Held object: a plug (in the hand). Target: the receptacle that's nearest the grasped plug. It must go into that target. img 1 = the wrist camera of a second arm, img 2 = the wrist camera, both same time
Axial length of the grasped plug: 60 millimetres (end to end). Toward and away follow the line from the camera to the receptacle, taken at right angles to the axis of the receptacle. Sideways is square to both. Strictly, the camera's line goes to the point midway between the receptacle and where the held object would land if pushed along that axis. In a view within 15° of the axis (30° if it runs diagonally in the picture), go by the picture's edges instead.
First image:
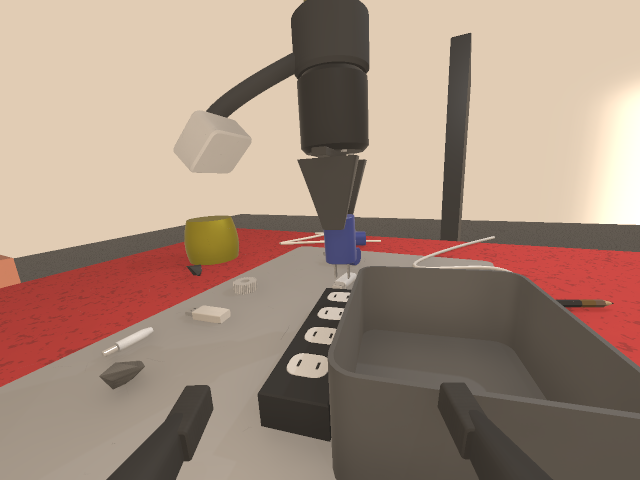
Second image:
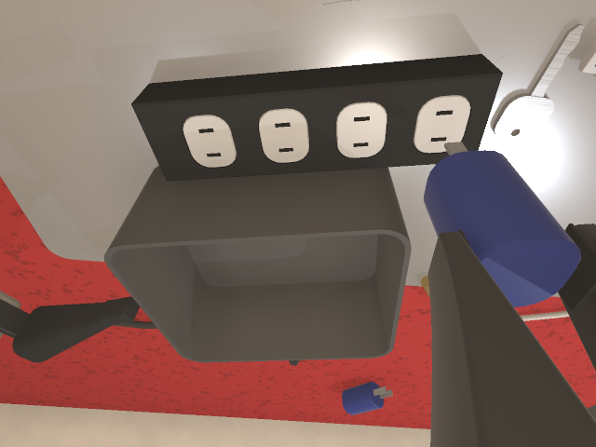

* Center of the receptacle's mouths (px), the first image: (341, 296)
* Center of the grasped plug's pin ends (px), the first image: (342, 277)
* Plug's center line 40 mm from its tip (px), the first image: (339, 237)
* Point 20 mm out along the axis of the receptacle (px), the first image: (340, 277)
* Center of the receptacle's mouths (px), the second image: (441, 126)
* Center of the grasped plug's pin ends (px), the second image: (448, 157)
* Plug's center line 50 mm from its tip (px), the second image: (502, 252)
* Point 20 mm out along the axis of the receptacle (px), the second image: (456, 151)
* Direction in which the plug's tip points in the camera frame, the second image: [0.03, -0.67, 0.74]
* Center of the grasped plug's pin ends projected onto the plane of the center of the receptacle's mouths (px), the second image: (434, 131)
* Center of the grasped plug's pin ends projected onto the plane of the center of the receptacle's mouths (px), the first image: (343, 297)
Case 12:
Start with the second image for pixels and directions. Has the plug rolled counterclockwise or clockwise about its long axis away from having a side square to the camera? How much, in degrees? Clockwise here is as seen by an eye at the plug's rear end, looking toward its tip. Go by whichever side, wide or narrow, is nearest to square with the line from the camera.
Clockwise, 33°
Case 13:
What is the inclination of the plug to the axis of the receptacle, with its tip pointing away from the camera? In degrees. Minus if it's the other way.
1
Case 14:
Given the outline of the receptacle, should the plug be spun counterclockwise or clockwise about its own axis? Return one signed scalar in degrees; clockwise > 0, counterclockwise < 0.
0
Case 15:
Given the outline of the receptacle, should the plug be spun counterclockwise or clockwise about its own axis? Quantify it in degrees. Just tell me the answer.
0°
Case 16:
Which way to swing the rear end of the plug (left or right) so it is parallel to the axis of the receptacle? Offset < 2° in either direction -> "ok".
ok
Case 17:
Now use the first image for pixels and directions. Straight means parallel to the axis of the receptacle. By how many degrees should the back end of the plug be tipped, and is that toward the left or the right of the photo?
2°, toward the right.
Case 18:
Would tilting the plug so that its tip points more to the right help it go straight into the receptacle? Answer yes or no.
no
